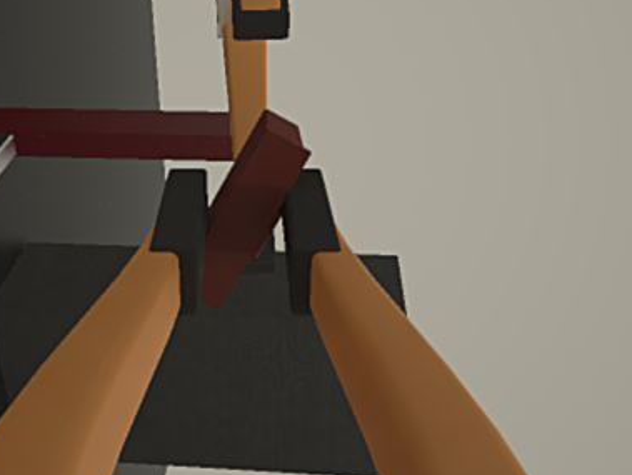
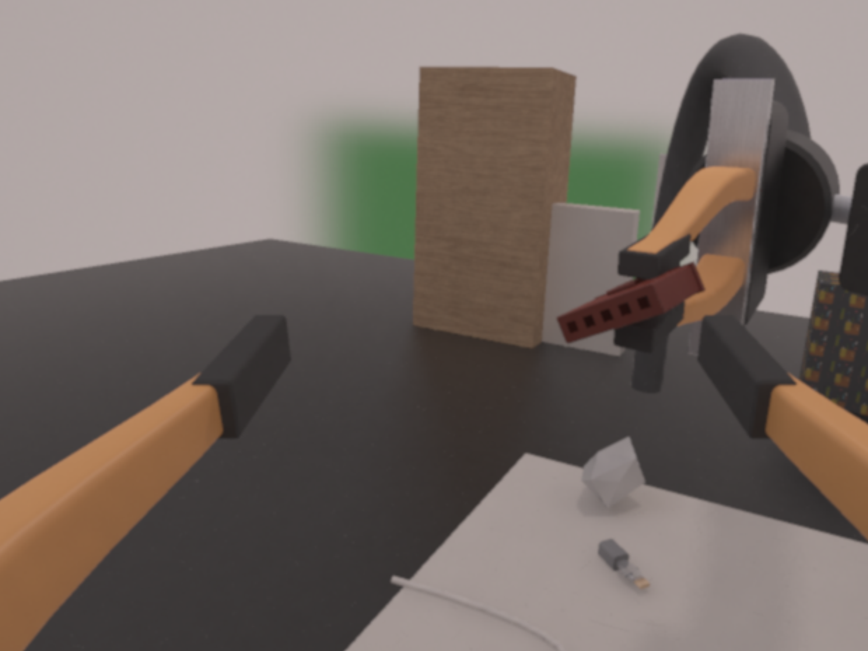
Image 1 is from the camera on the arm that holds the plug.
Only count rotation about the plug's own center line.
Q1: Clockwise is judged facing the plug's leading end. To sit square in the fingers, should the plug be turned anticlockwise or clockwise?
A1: Clockwise
